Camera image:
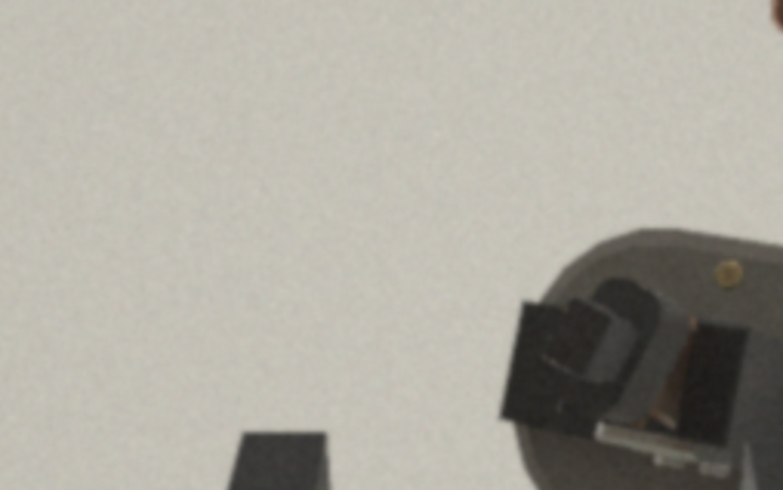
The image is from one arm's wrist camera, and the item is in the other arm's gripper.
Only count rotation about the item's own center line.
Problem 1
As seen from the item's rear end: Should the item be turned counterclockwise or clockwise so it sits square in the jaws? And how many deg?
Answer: 17° clockwise
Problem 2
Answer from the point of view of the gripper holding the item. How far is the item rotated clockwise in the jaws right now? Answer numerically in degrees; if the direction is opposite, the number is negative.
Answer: -17
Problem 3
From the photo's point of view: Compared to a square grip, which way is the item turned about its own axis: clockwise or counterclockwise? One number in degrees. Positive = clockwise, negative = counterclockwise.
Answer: 17
